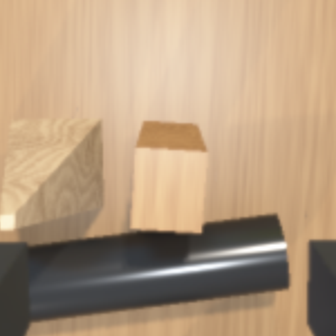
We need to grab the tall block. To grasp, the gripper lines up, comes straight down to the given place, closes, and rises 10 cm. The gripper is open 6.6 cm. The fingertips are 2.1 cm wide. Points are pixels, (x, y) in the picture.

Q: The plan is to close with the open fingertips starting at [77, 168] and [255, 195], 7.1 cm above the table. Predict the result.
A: It's held firmly, and lifts cleanly.
